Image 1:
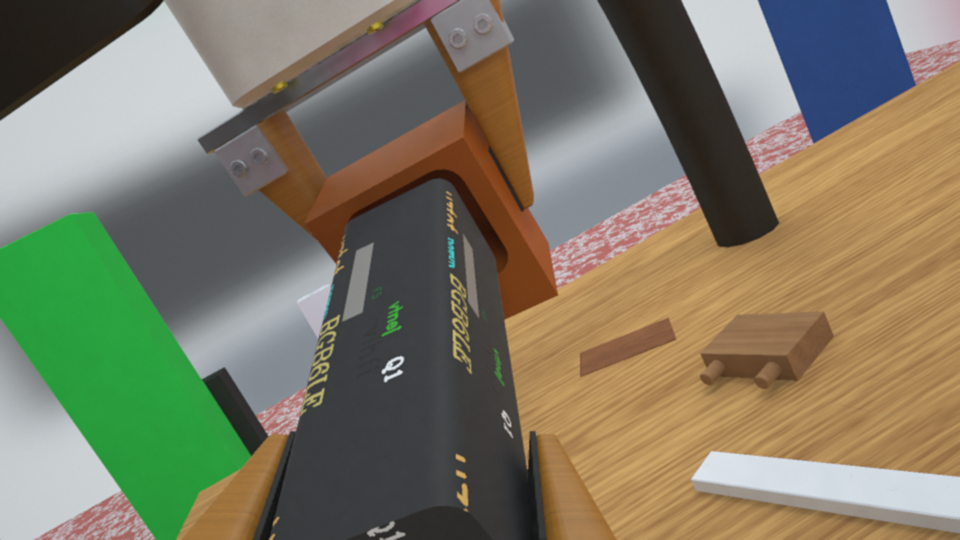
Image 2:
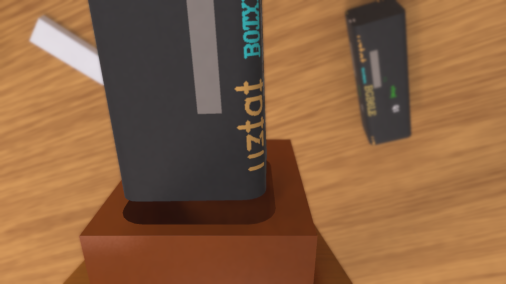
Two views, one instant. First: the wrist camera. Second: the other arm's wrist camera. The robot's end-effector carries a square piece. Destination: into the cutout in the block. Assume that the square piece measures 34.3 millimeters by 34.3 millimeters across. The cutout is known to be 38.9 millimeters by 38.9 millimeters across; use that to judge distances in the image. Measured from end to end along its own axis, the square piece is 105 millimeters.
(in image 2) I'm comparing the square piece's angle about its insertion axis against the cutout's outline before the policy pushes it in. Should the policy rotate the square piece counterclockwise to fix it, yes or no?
Yes.
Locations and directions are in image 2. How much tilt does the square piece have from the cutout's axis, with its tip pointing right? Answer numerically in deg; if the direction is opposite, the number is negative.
2
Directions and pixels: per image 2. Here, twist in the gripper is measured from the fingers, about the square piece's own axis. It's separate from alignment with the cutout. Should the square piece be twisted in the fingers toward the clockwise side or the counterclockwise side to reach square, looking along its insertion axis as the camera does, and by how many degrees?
the clockwise side, 27 degrees
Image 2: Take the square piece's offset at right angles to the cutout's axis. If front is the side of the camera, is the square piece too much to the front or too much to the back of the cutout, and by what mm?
Too much to the front, 2.7 mm.
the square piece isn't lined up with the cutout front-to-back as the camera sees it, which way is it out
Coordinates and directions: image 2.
forward, toward the camera
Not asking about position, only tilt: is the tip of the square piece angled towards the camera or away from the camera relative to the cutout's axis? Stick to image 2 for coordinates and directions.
towards
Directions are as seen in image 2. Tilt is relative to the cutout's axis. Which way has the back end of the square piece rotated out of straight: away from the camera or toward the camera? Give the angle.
Away from the camera, 3°
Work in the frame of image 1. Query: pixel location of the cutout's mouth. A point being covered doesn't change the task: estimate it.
[428, 244]
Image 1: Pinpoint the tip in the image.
[421, 247]
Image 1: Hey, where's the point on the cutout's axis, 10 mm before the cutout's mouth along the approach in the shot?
[426, 261]
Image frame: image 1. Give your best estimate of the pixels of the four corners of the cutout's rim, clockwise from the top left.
[336, 221], [451, 160], [516, 265], [408, 316]
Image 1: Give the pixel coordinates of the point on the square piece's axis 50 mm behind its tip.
[417, 360]
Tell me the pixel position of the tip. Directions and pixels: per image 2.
[204, 169]
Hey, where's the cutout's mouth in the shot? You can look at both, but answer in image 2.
[206, 184]
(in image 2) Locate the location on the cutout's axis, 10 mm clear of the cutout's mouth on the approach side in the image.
[204, 152]
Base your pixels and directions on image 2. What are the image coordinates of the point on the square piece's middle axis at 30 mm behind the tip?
[193, 58]
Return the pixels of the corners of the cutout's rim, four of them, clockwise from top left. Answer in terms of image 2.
[156, 156], [269, 156], [277, 224], [113, 224]
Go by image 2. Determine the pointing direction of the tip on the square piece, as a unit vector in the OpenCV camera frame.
[0.04, 0.94, 0.33]
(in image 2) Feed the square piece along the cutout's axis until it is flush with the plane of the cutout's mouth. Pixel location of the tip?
[205, 189]
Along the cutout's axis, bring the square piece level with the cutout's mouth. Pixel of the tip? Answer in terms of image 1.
[423, 237]
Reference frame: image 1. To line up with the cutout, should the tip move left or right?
right
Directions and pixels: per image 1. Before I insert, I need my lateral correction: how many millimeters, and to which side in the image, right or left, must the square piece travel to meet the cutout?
1.9 mm, right
